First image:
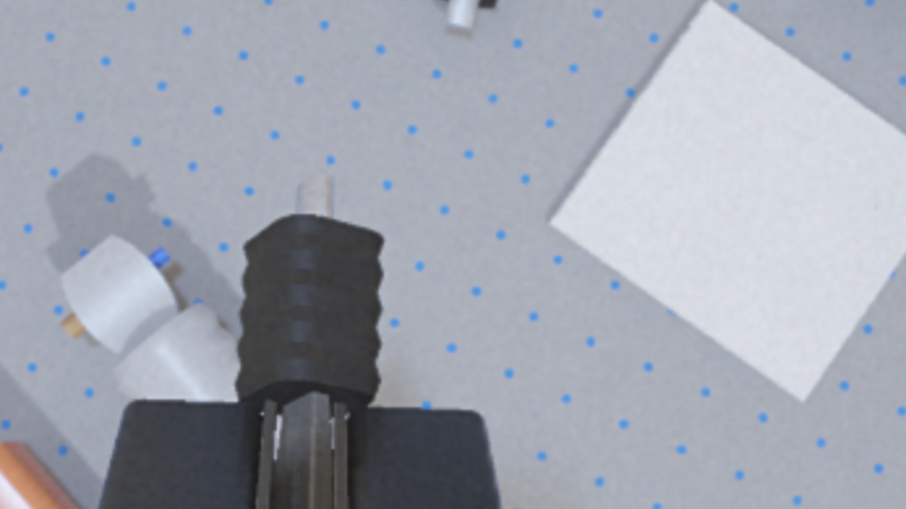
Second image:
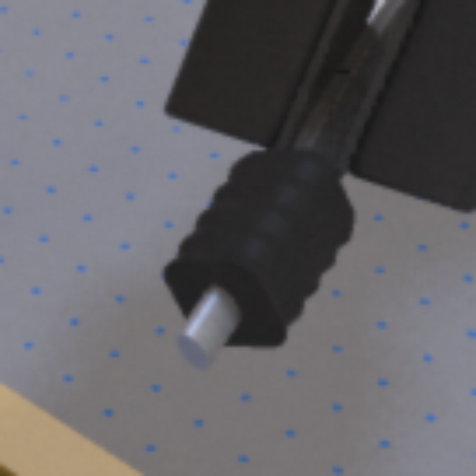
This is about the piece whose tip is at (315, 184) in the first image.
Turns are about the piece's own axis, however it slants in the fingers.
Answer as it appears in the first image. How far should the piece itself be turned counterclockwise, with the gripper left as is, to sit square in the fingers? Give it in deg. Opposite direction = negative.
28
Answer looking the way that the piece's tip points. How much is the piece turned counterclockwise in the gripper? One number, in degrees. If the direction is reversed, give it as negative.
-28
